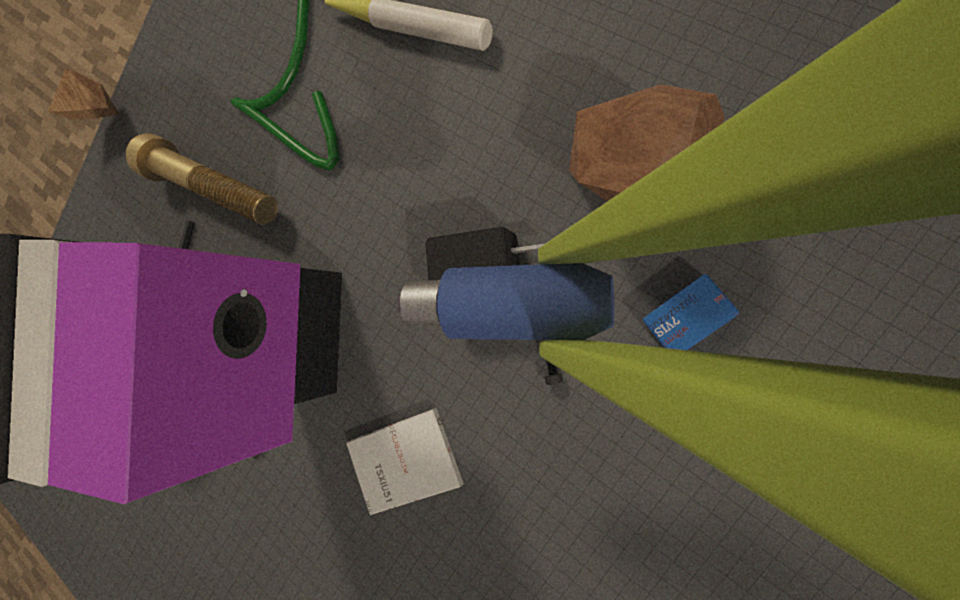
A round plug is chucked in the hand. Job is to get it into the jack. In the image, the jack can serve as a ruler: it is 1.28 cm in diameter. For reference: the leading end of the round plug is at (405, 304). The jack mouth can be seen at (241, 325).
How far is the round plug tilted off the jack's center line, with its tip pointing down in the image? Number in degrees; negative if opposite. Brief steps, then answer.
Tip at (405, 304)
50 mm back along its center line: (589, 301)
If it were straight, that would be at (589, 313)
The difference has a component of 11.7 px up in the image
At about 4.13 px/mm, that's 11.7 / 4.13 = 2.8 mm
Its tail end leans asin(2.8 / 50) = 3° that way, so its tip points down in the image
Final answer: 3

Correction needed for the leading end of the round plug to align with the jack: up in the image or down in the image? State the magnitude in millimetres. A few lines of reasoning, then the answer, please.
Tip at (405, 304), jack at (241, 325)
Gap along the axis ≈ 44.4 mm
Pushed straight in, it lands at (275, 297)
Its miss has a component of 29.9 px up in the image
Scale that way ≈ 3.42 px/mm
Offset = 29.9 / 3.42 = 8.7 mm
Final answer: 8.7 mm down

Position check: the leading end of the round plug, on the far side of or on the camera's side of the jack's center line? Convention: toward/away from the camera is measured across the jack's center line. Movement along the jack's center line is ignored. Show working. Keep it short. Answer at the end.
Tip at (405, 304), jack at (241, 325)
Gap along the axis ≈ 44.4 mm
Pushed straight in, it lands at (275, 297)
Its miss has a component of 31.7 px away from the camera
Scale that way ≈ 2.63 px/mm
Offset = 31.7 / 2.63 = 12.1 mm
Final answer: Far side

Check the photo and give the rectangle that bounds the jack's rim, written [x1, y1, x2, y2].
[222, 303, 259, 348]

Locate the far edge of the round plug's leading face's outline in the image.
(412, 305)

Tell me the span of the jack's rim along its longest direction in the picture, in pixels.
46

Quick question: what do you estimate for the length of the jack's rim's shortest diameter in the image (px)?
36

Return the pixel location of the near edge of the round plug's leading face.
(397, 303)

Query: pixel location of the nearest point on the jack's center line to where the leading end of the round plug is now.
(379, 336)
